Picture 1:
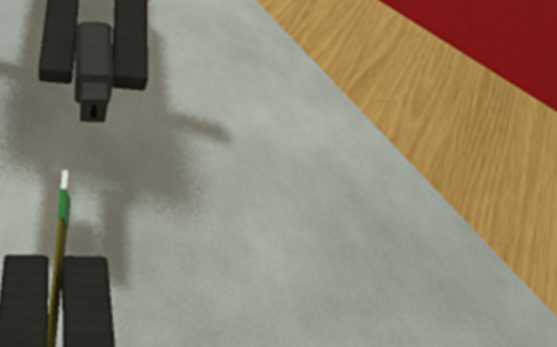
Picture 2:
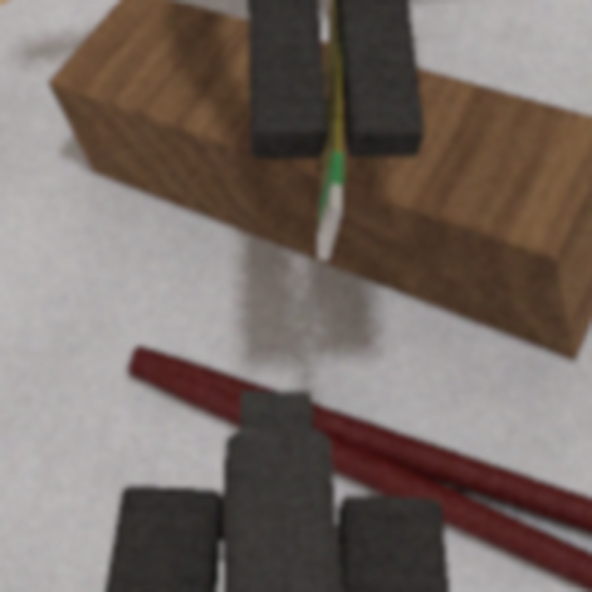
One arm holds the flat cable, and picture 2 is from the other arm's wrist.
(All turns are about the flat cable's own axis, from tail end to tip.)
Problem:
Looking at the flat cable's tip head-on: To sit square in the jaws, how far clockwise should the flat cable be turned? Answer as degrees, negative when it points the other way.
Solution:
-10
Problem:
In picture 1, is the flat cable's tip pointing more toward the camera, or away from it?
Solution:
Away
